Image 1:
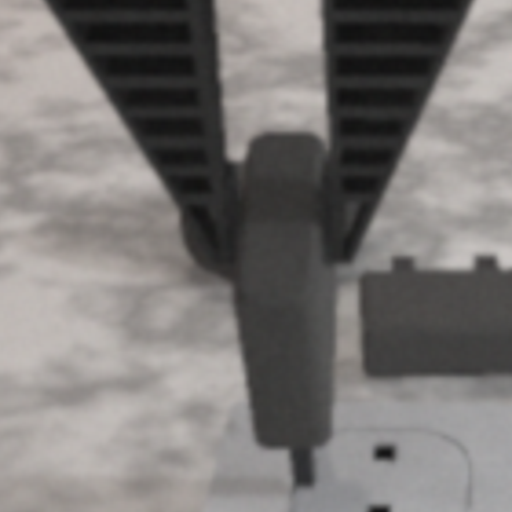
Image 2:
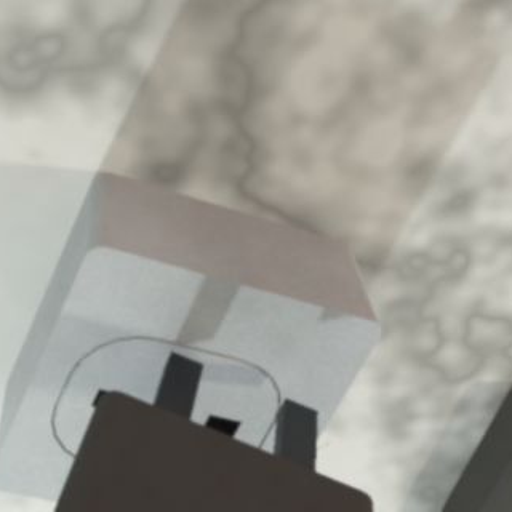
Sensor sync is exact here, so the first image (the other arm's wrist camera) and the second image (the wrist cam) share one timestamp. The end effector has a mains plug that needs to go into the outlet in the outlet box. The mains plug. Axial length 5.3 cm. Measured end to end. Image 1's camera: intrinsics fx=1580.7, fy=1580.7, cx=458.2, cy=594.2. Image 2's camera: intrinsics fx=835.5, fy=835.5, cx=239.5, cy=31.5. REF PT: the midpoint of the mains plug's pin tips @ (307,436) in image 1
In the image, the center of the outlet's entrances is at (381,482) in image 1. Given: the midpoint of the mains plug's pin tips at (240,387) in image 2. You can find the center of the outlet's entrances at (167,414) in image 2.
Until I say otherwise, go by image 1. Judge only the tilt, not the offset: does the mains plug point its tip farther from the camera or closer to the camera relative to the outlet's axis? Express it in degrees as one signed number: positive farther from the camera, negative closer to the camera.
15
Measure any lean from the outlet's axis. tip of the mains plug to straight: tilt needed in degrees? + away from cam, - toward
-15°
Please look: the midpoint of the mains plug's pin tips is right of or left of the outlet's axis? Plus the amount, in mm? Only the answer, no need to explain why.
13.8 mm left
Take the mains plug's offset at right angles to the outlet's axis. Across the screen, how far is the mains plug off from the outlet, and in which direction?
13.8 mm to the left
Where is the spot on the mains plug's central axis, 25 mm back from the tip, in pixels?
(295,337)
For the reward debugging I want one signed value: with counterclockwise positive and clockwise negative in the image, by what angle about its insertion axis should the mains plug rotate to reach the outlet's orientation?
-2°
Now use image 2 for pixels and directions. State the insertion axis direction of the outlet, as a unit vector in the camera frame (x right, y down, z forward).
[-0.11, -0.39, 0.92]
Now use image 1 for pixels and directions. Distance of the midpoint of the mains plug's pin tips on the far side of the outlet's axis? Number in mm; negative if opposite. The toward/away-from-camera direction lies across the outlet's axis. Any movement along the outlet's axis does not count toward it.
9.4
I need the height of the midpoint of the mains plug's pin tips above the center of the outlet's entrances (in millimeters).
4.9
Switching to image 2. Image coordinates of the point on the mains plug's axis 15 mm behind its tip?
(230,450)
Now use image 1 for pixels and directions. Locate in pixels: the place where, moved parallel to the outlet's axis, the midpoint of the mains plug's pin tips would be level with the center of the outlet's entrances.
(308,458)
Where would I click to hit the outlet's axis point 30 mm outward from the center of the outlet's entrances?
(379,338)
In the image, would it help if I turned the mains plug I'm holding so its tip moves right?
No
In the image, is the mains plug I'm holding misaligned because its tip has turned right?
Yes
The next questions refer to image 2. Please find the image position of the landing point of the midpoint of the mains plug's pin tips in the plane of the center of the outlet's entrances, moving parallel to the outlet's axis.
(237,366)
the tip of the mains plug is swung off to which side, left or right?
right
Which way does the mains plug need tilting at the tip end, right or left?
Left
